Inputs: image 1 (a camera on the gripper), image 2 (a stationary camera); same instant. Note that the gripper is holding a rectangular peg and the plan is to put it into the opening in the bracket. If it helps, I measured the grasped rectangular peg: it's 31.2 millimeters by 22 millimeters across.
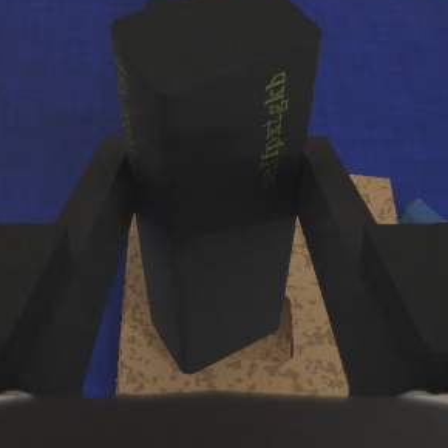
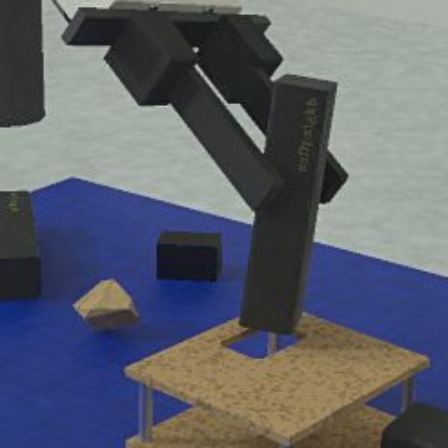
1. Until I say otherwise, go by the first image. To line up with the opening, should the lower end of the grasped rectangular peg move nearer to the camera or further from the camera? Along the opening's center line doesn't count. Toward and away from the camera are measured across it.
further
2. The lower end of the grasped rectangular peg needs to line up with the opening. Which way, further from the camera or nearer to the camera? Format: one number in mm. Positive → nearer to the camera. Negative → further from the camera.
-5.1
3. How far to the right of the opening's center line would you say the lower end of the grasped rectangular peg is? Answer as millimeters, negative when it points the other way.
-5.9
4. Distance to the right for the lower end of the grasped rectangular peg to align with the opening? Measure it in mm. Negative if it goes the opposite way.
5.9
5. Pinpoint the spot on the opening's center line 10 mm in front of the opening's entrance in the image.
(244, 306)
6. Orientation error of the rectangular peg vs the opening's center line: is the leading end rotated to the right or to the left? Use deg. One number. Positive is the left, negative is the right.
-9
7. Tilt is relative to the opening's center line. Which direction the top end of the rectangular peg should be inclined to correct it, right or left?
It should be inclined to the right.
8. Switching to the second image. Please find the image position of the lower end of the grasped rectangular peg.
(270, 320)
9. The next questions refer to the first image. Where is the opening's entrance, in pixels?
(237, 323)
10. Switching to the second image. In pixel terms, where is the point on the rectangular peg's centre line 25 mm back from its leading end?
(279, 262)
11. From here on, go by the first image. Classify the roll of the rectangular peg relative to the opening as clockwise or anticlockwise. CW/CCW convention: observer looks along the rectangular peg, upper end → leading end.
anticlockwise
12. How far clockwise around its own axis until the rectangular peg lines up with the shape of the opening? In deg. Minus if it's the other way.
30
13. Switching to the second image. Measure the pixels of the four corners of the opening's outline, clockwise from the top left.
(216, 343), (268, 319), (310, 335), (258, 360)
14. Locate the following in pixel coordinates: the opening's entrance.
(263, 339)
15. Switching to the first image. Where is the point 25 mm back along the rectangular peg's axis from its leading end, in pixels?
(215, 273)
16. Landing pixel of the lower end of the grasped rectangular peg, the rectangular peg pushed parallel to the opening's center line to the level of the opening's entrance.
(212, 330)
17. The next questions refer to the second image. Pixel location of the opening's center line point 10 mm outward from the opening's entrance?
(264, 317)
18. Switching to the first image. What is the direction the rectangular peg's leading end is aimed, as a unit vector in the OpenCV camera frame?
[0.00, 0.68, 0.74]
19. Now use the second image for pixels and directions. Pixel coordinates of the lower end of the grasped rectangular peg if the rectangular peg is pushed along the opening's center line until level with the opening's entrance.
(270, 332)
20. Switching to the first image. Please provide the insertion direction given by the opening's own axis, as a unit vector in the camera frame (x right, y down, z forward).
[-0.17, 0.66, 0.74]
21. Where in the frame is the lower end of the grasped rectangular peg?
(215, 321)
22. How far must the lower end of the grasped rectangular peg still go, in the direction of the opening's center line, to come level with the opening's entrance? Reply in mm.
5.2 mm
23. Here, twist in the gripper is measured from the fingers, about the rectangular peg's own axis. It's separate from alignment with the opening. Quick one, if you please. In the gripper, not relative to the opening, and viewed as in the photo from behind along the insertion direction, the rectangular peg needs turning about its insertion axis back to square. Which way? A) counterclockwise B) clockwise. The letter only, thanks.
B
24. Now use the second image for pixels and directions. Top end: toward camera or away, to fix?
toward
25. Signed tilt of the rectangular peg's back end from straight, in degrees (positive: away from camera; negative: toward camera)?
+7°
